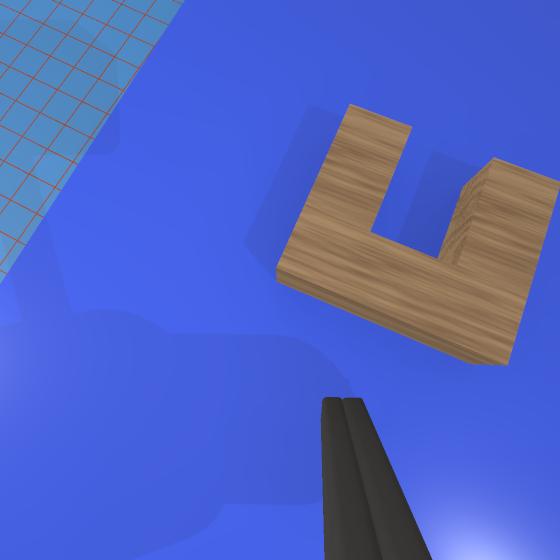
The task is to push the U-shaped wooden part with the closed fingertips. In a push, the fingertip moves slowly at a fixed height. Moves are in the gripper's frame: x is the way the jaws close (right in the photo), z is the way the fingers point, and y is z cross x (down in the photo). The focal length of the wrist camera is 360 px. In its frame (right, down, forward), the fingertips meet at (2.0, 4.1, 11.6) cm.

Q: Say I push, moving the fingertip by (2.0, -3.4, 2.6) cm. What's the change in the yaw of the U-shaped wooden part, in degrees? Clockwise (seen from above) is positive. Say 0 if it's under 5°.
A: 0
